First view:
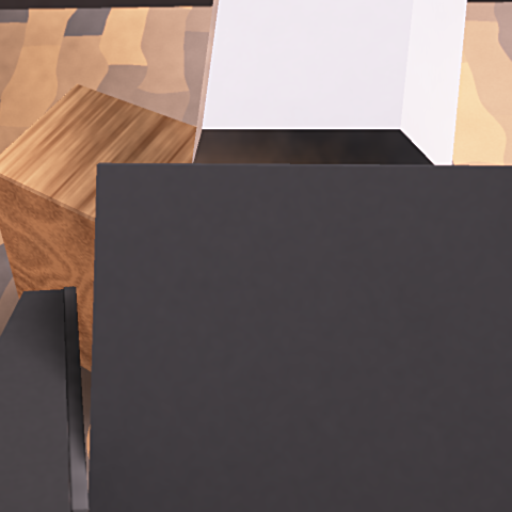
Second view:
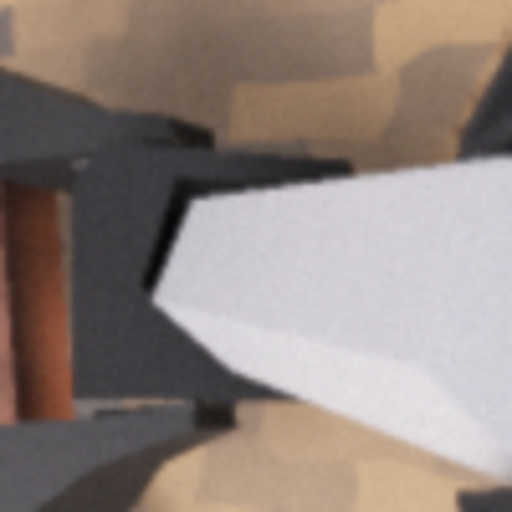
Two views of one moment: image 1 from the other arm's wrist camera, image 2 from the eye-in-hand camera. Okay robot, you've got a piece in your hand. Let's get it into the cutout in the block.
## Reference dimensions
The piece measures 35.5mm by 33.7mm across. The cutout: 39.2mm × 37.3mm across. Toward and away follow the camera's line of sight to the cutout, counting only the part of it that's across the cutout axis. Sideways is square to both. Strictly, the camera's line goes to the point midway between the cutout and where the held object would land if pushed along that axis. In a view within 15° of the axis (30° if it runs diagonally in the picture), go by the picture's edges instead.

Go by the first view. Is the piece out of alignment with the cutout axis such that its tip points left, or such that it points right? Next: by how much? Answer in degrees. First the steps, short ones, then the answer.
Tip at [305, 165]
20 mm back along its center line: [321, 28]
If it were straight, that would be at [304, 27]
The difference has a component of 17.6 px right
At about 7.64 px/mm, that's 17.6 / 7.64 = 2.3 mm
Its tail end leans asin(2.3 / 20) = 7° that way, so its tip points left
Answer: Left, 7 degrees

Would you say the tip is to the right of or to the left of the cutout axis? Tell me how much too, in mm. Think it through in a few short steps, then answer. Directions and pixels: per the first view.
Tip at [305, 165], cutout at [269, 214]
Gap along the axis ≈ 7.0 mm
Pushed straight in, it lands at [306, 215]
Its miss has a component of 36.7 px right
Scale that way ≈ 7.71 px/mm
Offset = 36.7 / 7.71 = 4.8 mm
Answer: Right, 4.8 mm

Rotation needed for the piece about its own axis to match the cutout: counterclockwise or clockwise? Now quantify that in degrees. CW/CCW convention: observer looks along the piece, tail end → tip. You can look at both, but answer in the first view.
Counterclockwise, 3 degrees
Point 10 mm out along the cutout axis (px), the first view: [269, 144]
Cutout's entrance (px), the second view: [231, 259]
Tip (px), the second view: [239, 279]
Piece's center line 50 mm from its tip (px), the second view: [311, 288]
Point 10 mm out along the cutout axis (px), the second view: [243, 254]
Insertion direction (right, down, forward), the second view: [-0.30, -0.05, 0.95]
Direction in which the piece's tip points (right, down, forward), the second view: [-0.30, -0.17, 0.94]
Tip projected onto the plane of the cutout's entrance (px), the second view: [231, 282]
